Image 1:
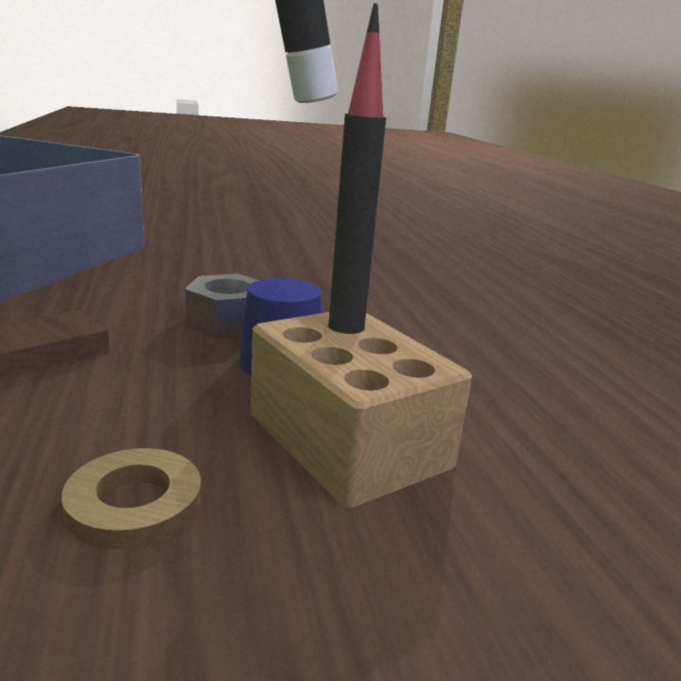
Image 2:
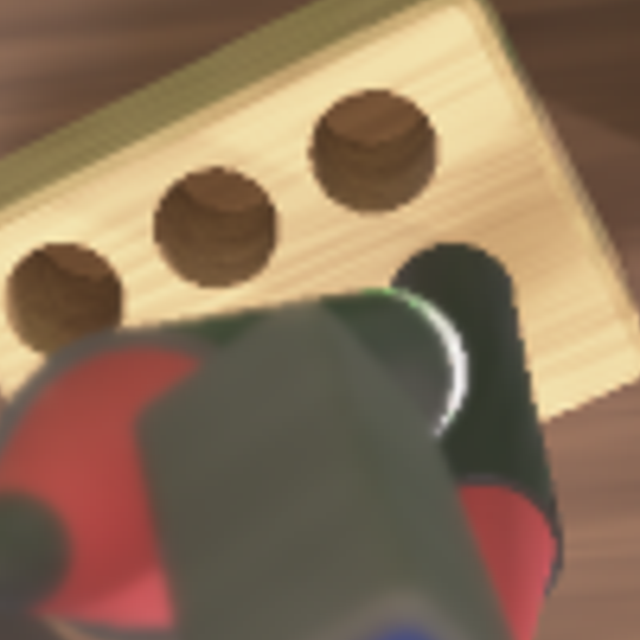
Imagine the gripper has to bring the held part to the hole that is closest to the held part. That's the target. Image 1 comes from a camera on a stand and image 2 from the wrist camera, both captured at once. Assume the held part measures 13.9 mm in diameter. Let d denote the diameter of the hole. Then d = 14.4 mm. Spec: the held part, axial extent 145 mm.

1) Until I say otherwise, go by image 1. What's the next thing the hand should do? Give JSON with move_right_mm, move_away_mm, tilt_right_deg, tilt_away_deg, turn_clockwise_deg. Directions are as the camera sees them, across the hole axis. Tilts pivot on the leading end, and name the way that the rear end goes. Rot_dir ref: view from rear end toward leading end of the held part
{"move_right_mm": -0.1, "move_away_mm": 0.0, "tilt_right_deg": 14, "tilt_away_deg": 8, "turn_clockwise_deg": 0}
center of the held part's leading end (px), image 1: (316, 98)
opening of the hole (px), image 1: (302, 334)
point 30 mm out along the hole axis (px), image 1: (307, 255)
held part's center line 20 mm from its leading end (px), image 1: (304, 27)
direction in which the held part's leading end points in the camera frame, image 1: [0.16, 0.84, 0.51]
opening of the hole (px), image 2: (373, 152)
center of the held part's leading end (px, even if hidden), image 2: (380, 370)
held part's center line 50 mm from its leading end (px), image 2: (310, 404)
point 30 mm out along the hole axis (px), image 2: (375, 219)
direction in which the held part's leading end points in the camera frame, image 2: [0.29, -0.03, 0.96]
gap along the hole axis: 8.0 cm
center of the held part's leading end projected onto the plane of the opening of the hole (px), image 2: (373, 152)
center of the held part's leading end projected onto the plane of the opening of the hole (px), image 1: (302, 334)
